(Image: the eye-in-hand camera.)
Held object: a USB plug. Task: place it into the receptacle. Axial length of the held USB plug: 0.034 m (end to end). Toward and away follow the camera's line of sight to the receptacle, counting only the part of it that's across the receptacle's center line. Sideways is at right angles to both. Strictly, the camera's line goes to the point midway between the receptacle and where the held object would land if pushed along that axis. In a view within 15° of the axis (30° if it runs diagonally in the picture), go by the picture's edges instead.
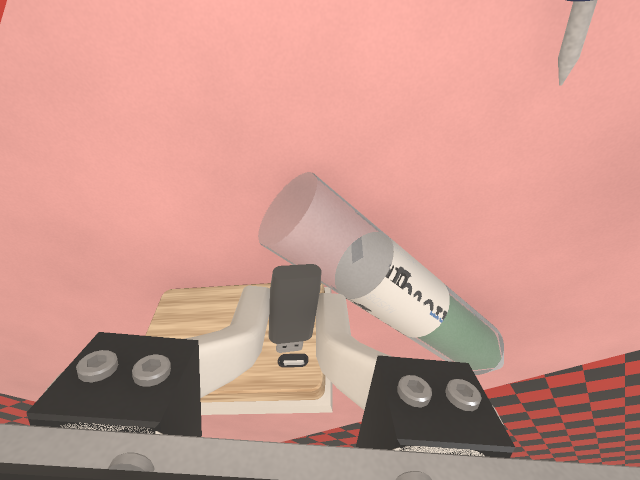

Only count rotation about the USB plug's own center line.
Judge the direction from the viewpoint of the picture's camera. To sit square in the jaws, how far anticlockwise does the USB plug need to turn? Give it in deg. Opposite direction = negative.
-13
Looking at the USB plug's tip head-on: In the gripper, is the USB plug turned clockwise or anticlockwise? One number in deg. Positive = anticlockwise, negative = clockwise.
-13
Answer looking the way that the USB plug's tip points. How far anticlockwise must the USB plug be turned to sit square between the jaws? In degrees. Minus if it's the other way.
-13
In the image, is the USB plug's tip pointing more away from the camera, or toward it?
away
